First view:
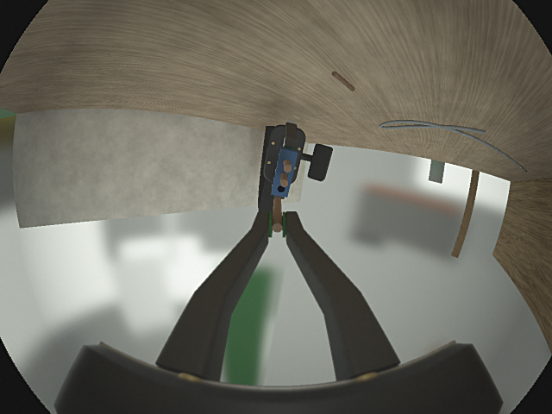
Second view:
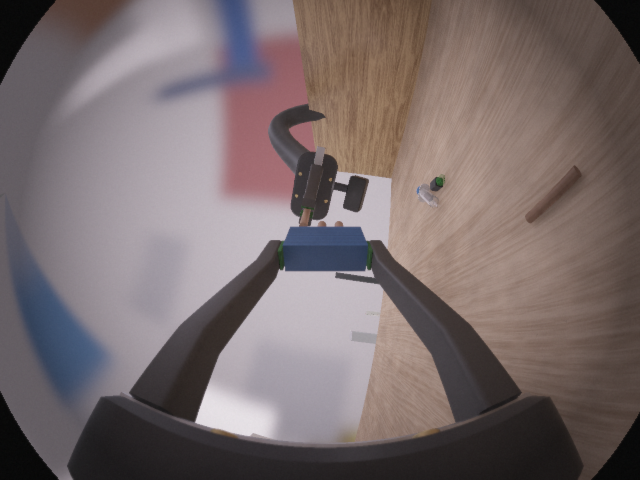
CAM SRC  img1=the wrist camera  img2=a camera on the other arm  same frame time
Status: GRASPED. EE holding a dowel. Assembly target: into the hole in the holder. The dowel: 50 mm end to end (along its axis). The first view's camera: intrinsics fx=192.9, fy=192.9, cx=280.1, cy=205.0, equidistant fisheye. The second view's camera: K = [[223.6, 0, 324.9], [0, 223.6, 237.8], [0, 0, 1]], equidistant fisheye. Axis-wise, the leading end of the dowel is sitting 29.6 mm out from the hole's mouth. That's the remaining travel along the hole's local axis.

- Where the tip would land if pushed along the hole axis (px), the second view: (299, 241)
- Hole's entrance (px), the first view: (281, 188)
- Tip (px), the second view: (303, 226)
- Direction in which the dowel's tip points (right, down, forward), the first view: [-0.02, -0.39, 0.92]
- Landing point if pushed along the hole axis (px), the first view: (278, 190)
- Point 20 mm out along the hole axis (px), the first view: (281, 195)

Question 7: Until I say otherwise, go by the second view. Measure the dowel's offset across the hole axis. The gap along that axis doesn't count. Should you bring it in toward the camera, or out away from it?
In toward the camera

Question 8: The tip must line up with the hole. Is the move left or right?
Right
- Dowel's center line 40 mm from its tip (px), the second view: (306, 211)
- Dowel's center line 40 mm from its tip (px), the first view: (277, 221)
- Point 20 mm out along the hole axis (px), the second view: (304, 227)
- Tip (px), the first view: (277, 200)
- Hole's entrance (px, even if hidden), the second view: (302, 237)
